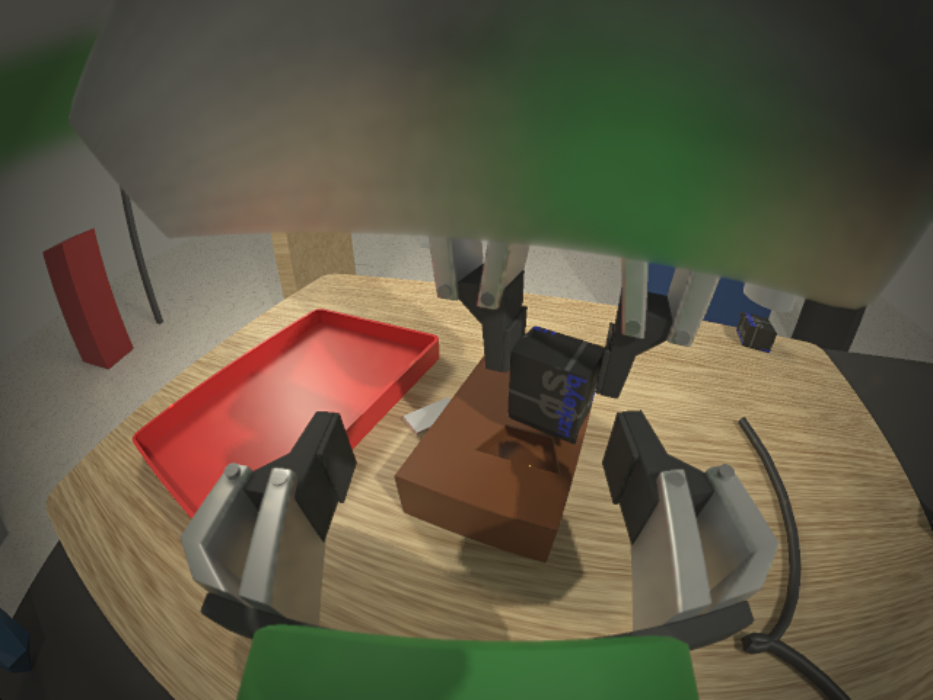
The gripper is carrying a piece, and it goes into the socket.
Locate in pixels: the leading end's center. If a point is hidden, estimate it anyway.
(548, 420)
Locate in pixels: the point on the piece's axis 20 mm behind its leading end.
(554, 383)
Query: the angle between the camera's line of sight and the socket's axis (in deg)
43°
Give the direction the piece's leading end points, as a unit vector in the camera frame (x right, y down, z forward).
[0.02, 0.82, 0.57]
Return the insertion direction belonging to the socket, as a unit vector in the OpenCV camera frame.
[0.00, 0.85, 0.52]
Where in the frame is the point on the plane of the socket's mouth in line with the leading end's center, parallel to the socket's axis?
(546, 431)
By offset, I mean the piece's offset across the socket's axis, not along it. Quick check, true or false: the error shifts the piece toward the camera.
False
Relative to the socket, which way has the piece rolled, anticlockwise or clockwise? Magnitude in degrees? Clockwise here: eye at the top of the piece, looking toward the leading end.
Clockwise, 10°
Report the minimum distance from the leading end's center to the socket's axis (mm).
13 mm
